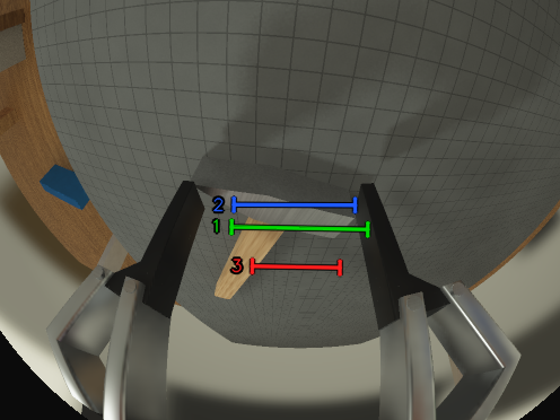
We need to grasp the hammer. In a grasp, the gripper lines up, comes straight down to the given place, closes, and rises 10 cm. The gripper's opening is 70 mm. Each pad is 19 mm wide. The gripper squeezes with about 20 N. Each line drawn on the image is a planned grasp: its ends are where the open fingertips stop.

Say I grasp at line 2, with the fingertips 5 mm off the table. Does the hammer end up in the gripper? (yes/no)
yes
